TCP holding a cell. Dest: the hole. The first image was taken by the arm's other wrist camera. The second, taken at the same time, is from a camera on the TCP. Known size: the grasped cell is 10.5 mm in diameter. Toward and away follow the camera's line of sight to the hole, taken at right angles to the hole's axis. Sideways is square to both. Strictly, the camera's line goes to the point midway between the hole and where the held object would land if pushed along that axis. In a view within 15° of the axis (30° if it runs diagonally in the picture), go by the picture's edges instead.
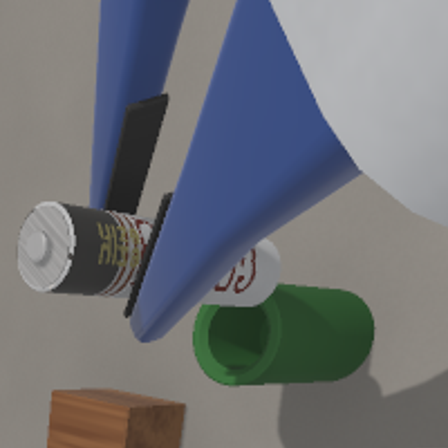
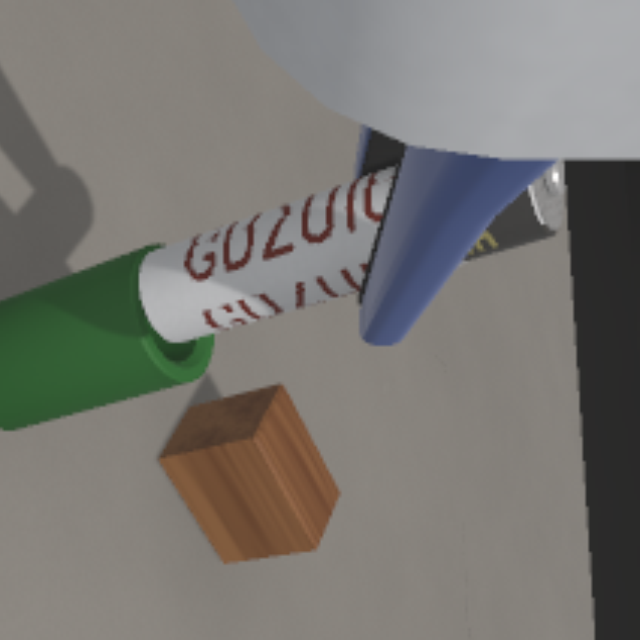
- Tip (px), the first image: (252,272)
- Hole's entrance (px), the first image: (233,333)
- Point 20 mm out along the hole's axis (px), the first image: (157,331)
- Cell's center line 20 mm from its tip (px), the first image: (169,262)
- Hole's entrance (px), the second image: (176,312)
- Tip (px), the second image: (165,297)
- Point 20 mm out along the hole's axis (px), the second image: (312,268)
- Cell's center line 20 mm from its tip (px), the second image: (317,249)
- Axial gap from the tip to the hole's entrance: 6.7 mm
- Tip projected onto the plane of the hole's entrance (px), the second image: (120,312)
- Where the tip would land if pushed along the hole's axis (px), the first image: (276,275)

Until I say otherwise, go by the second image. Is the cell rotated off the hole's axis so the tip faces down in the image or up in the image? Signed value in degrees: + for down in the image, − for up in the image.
-1

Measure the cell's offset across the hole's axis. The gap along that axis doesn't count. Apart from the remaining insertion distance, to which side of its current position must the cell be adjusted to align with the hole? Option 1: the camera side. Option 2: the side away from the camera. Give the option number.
2

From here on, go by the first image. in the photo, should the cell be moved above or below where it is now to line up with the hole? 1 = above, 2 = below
2

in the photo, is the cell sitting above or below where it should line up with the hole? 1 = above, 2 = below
1
